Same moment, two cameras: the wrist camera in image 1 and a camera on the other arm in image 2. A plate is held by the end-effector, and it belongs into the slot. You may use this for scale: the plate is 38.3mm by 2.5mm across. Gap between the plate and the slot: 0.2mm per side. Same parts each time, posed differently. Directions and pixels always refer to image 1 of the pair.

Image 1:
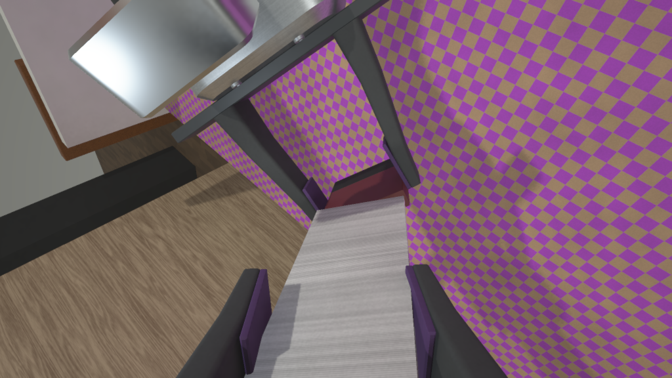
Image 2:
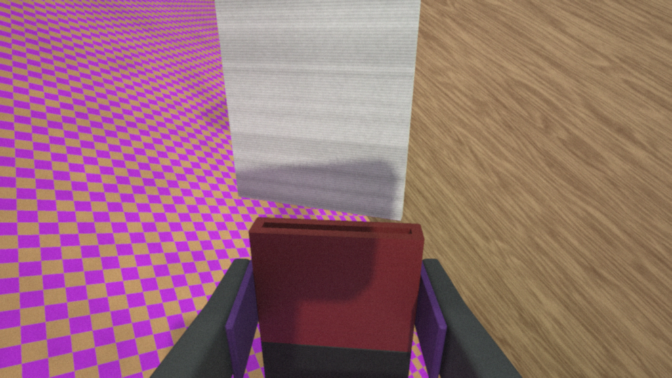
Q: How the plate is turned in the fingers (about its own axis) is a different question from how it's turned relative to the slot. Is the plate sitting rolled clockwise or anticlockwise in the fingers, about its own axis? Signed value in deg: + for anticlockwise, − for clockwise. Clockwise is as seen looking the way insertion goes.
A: 13
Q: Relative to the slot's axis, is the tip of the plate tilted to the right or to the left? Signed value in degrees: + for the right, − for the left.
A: 0
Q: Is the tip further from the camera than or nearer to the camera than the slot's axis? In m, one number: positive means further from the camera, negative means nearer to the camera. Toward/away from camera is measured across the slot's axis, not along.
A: -0.0095
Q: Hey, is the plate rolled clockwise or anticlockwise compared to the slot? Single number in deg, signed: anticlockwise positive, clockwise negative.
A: -13
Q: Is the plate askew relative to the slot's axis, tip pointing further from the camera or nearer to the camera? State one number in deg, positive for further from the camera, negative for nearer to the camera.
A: 0
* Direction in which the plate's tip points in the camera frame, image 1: [0.14, -0.39, 0.91]

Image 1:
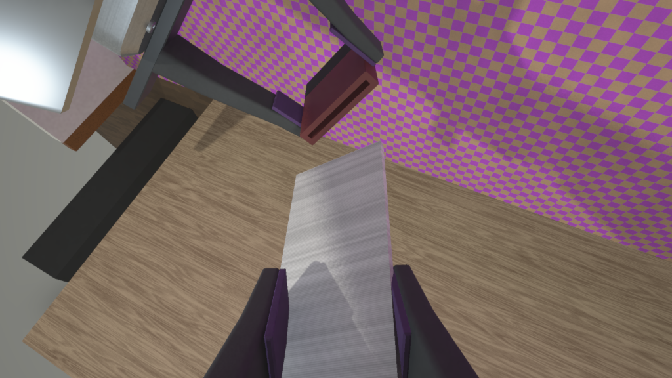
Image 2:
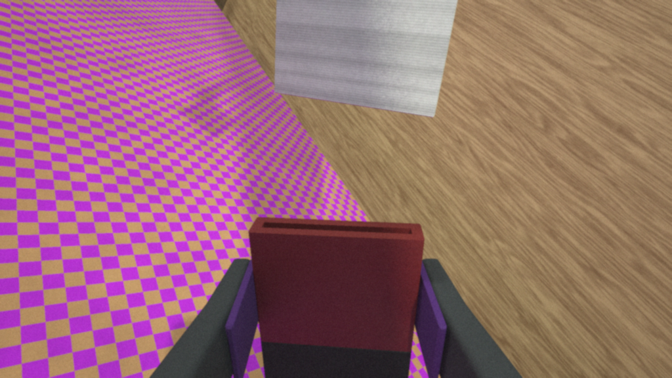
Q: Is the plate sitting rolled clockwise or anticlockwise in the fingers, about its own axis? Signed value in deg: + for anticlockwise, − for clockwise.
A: 30
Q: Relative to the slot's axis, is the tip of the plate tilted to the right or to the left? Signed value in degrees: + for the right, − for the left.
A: 3
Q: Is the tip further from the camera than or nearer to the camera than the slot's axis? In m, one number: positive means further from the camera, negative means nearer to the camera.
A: 0.0041
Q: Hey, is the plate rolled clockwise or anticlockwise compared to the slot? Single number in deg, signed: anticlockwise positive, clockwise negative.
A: -17
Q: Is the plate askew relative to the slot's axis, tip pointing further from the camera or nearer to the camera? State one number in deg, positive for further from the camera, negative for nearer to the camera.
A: -5
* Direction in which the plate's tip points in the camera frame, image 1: [0.04, -0.73, 0.69]
